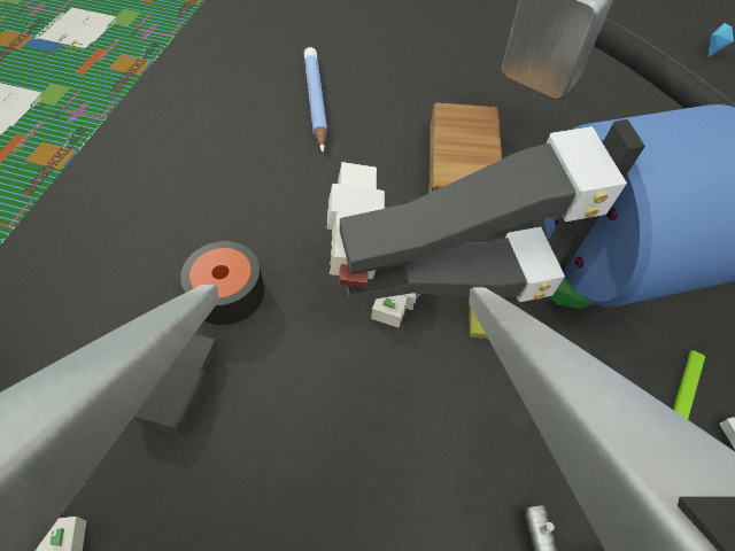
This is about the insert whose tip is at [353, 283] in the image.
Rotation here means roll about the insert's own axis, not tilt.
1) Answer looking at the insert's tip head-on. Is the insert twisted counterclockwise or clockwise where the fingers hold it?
clockwise
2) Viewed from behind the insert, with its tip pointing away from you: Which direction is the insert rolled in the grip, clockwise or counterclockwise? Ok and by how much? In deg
counterclockwise, 9°
